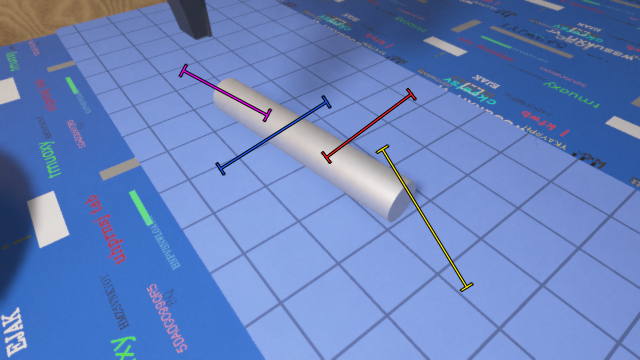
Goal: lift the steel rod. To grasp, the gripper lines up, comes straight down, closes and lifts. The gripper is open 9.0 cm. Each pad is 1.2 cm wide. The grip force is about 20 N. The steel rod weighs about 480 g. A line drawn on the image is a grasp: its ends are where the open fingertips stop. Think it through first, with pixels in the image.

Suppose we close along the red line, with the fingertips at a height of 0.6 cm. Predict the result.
Open fingertips: (326, 157) and (411, 94)
Way in: a finger hits the steel rod at (315, 133).
Answer: A finger hits the steel rod on the way in.
